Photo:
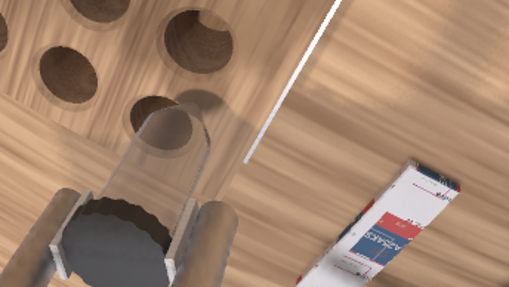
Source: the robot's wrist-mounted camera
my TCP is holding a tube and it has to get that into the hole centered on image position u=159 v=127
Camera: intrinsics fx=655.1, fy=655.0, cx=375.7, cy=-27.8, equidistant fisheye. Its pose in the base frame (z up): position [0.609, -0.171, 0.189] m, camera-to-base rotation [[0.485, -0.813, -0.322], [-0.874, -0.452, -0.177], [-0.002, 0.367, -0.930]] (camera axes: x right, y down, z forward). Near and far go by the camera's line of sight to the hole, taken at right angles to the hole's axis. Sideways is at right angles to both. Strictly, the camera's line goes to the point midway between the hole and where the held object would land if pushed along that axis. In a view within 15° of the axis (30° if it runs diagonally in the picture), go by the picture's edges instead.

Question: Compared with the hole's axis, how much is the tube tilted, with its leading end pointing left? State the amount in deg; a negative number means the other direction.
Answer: -2
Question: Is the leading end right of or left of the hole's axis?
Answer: Right
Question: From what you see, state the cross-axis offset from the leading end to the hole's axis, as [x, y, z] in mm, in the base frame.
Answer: [-12.1, 6.0, 0.0]
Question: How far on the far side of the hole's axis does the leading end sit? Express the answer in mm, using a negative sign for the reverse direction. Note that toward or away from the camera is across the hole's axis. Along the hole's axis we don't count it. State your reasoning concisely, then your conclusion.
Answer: Leading end at (191, 109), hole at (159, 127)
Gap along the axis ≈ 1.8 mm
Pushed straight in, it lands at (193, 105)
Its miss has a component of 34.3 px closer to the camera
Scale that way ≈ 2.84 px/mm
Offset = 34.3 / 2.84 = 12.1 mm
Answer: -12.1
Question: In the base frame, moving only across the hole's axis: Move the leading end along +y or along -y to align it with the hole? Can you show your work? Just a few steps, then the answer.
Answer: Move right ≈ -6.0 mm, along [0.00, -1.00, 0.00]
Move farther from the camera ≈ 12.1 mm, along [-1.00, 0.00, 0.00]
y: -6.0 × -1.0 + 12.1 × 0.0 = 6.0 mm
Answer: +y
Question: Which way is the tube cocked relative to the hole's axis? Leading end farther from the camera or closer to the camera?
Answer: Farther
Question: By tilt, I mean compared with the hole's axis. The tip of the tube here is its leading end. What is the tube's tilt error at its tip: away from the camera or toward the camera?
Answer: The tip is off by 4° away from the camera.
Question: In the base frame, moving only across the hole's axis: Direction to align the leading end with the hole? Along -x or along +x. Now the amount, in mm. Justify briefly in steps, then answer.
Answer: Move right ≈ -6.0 mm, along [0.00, -1.00, 0.00]
Move farther from the camera ≈ 12.1 mm, along [-1.00, 0.00, 0.00]
x: -6.0 × 0.0 + 12.1 × -1.0 = -12.1 mm
Answer: -x, 12.1 mm
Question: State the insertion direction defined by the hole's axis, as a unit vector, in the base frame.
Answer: [0.00, 0.00, -1.00]
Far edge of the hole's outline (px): (149, 149)
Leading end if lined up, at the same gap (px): (157, 130)
